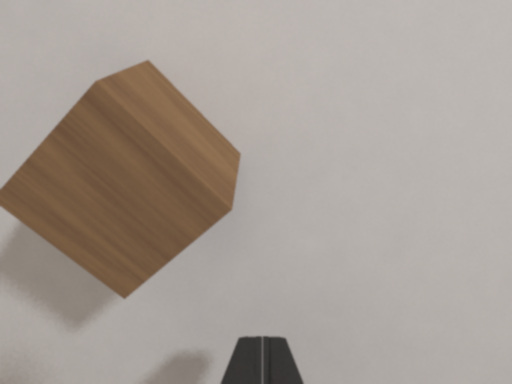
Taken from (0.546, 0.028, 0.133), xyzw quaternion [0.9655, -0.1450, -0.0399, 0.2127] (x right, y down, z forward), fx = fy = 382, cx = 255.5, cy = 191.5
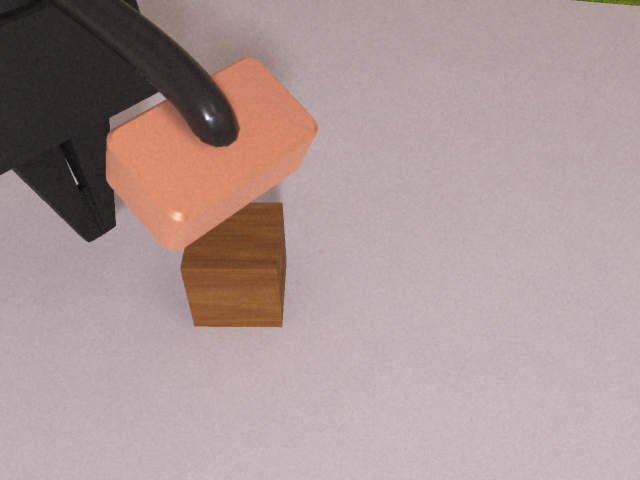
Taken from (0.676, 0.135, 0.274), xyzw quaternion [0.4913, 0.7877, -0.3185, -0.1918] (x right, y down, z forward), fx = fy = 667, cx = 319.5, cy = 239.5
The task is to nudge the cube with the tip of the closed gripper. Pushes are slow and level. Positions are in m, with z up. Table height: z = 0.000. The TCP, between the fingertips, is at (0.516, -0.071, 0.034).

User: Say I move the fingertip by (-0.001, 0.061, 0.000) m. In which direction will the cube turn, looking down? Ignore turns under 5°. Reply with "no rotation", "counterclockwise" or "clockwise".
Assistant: counterclockwise
